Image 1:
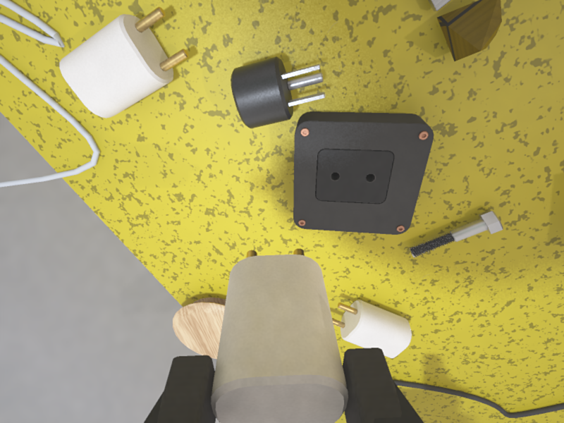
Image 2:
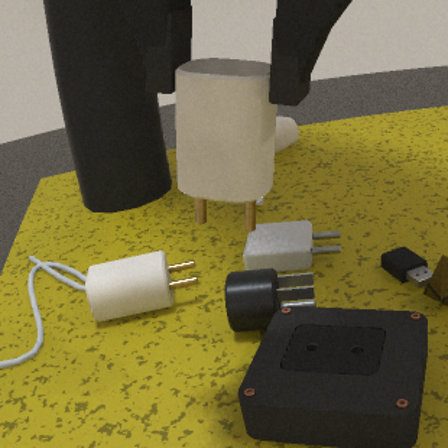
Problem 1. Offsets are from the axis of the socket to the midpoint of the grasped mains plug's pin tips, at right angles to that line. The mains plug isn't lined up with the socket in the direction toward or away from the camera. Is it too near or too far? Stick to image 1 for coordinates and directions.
Too far
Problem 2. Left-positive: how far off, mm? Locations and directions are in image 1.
35.0 mm
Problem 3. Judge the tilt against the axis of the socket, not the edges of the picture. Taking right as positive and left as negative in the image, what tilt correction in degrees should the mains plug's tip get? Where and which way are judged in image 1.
9°
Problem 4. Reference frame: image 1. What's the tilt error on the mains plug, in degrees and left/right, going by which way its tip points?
9° left
